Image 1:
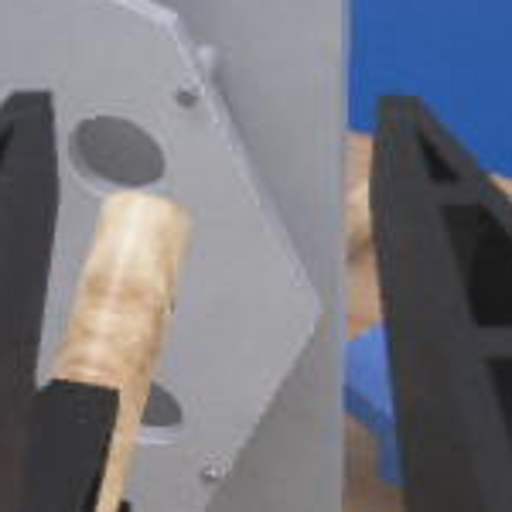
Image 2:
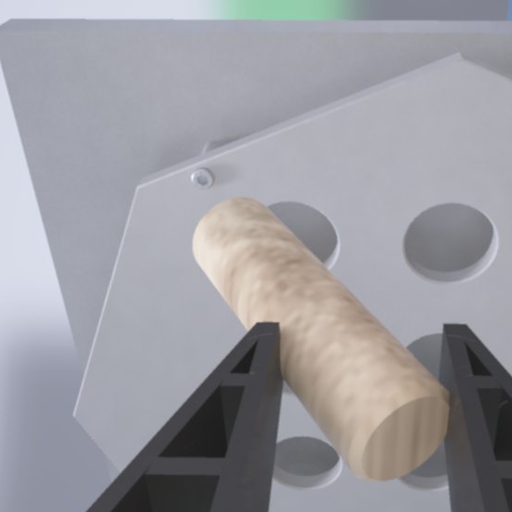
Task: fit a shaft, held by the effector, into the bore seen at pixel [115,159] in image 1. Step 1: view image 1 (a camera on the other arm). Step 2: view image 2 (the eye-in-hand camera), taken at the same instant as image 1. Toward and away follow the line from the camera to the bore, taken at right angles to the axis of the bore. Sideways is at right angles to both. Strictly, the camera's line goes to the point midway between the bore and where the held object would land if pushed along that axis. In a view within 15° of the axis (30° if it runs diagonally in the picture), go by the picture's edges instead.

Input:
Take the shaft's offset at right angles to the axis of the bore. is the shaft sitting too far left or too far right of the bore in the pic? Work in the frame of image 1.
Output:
too far right
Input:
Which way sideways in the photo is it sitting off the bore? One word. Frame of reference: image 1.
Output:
right
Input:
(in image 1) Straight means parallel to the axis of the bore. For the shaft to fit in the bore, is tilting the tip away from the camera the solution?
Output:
Yes
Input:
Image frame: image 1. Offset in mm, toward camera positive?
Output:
14.2 mm
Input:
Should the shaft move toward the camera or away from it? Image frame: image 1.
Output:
away
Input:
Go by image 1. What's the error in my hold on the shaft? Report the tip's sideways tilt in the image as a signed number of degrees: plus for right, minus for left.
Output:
-12°
